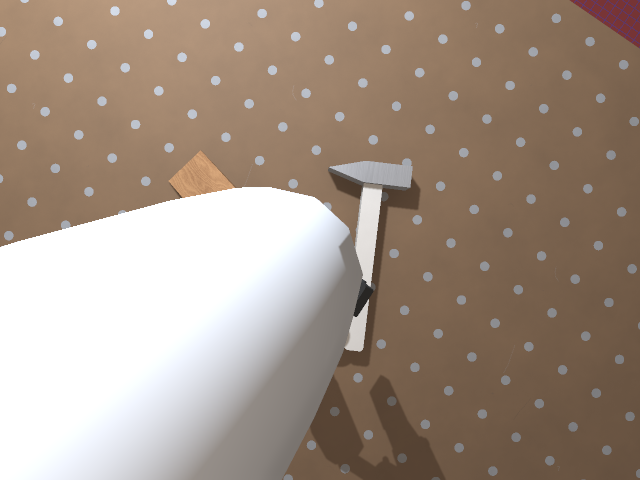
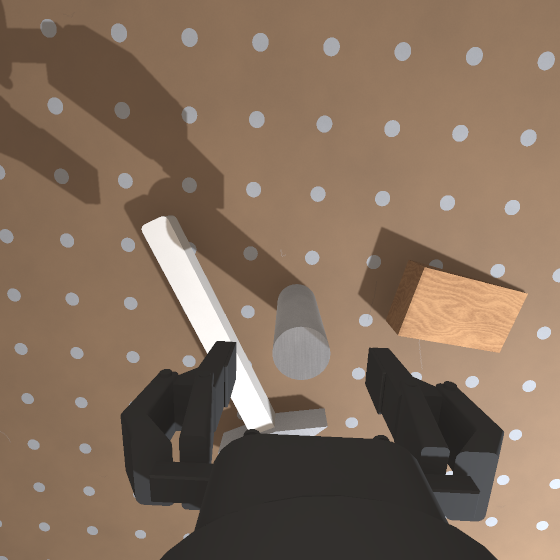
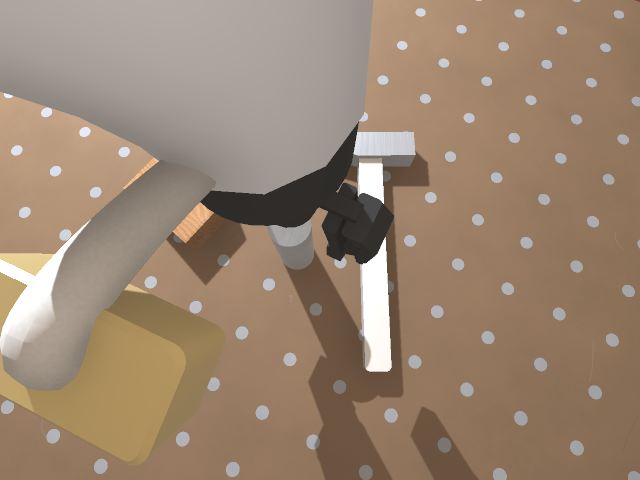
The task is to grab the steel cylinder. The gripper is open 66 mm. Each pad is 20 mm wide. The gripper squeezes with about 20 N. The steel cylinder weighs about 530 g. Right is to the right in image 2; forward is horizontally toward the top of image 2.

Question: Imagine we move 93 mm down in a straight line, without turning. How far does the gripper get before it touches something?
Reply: About 81 mm
